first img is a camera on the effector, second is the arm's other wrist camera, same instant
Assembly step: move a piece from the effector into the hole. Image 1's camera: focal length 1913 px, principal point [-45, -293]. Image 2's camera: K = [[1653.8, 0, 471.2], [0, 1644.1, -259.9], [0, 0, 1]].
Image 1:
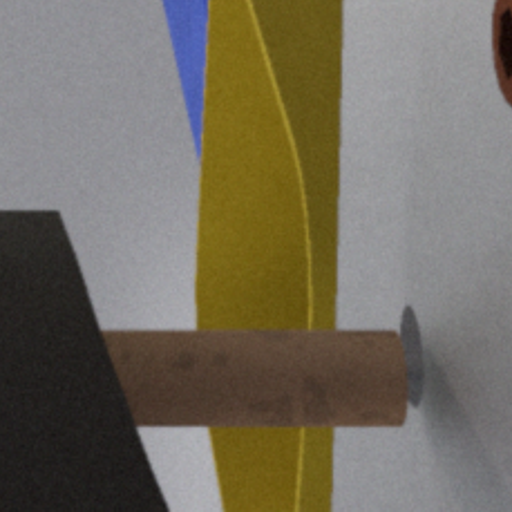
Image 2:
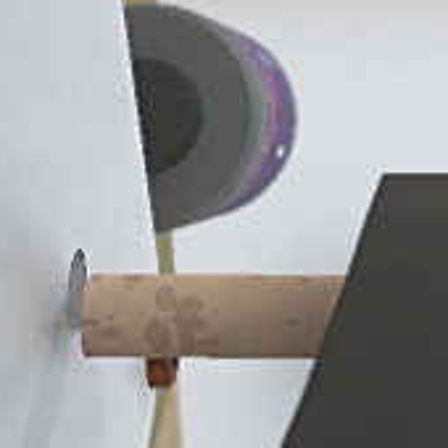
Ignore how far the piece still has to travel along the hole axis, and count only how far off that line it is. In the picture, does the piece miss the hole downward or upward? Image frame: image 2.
It misses downward in the picture.

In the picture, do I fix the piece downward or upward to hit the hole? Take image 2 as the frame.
Fix it upward in the picture.

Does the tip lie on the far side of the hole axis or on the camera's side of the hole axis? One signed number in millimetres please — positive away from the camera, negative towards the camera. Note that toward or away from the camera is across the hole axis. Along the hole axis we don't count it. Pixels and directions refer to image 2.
-1.6

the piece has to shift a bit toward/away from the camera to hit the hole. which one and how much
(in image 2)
away, 1.6 mm
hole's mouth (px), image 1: [411, 356]
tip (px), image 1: [397, 377]
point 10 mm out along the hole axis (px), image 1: [240, 356]
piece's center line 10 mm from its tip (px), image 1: [222, 377]
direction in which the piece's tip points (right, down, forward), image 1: [1.00, 0.00, 0.00]
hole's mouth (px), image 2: [76, 292]
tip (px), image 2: [89, 315]
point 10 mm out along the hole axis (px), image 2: [225, 292]
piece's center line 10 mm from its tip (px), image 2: [240, 316]
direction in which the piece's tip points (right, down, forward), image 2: [-1.00, 0.00, 0.00]
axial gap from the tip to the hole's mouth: 1.3 mm
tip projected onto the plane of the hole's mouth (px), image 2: [69, 315]
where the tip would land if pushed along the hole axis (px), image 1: [420, 377]

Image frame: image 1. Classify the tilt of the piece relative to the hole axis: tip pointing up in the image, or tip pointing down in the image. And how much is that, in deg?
0°
